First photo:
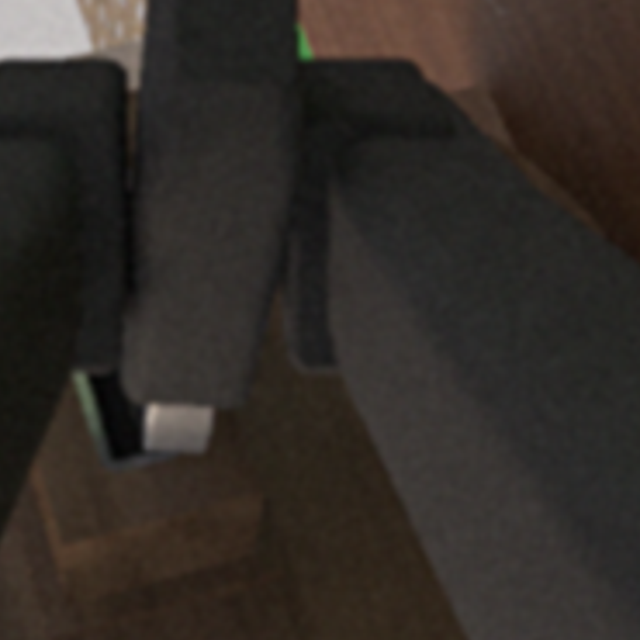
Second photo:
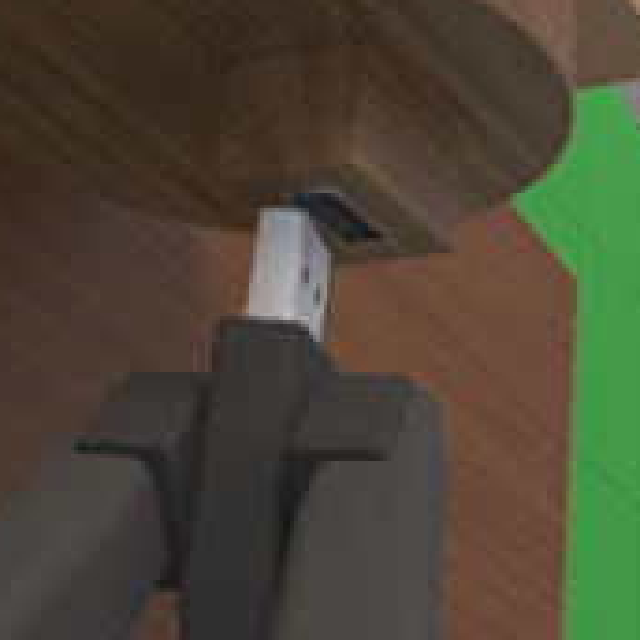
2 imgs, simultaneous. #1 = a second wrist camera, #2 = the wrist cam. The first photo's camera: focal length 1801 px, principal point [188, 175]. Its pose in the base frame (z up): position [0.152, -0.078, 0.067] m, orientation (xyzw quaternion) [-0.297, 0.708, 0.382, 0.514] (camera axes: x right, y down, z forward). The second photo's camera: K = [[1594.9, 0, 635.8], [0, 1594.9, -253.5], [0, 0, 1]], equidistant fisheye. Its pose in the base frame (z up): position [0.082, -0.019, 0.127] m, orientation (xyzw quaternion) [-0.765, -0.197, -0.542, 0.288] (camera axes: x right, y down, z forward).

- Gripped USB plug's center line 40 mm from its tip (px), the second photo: [245, 626]
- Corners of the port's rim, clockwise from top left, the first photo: [68, 320], [129, 304], [175, 446], [111, 463]

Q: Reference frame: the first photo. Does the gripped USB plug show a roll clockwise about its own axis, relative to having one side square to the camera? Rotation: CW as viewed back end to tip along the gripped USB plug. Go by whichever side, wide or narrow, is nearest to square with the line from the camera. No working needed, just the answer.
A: No

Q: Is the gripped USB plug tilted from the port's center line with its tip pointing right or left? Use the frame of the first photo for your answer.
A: Left

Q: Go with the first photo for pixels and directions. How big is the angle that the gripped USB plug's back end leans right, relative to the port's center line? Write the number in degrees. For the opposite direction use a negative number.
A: 3
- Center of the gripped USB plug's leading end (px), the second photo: [297, 232]

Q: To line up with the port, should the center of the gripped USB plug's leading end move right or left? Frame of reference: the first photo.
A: Left

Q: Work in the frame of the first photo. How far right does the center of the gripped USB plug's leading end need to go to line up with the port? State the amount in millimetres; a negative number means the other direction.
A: -4.1
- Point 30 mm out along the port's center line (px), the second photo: [316, 508]
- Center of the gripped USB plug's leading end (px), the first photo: [175, 377]
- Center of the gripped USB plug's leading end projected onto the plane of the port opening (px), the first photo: [175, 387]
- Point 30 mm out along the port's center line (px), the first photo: [118, 170]
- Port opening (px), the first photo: [120, 382]
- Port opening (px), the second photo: [339, 218]

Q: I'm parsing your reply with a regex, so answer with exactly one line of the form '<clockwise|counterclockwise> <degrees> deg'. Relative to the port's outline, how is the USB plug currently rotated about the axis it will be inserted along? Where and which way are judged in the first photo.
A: clockwise 17 deg

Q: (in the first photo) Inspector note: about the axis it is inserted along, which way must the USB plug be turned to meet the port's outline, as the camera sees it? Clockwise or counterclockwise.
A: counterclockwise
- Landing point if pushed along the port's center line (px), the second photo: [298, 216]

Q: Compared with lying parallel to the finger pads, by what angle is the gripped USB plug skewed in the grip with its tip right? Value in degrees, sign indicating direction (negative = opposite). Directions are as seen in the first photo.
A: -4

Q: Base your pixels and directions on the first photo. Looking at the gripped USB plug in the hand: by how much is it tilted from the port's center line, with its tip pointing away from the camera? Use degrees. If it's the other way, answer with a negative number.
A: -1

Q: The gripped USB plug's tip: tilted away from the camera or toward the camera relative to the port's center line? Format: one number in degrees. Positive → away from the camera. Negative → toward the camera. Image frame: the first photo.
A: -1
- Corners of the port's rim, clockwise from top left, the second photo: [287, 196], [330, 190], [389, 239], [347, 244]
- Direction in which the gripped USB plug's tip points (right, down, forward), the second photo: [0.04, -0.77, 0.64]
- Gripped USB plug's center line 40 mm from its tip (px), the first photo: [224, 56]

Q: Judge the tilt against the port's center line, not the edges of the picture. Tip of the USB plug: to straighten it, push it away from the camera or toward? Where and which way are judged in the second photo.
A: Away
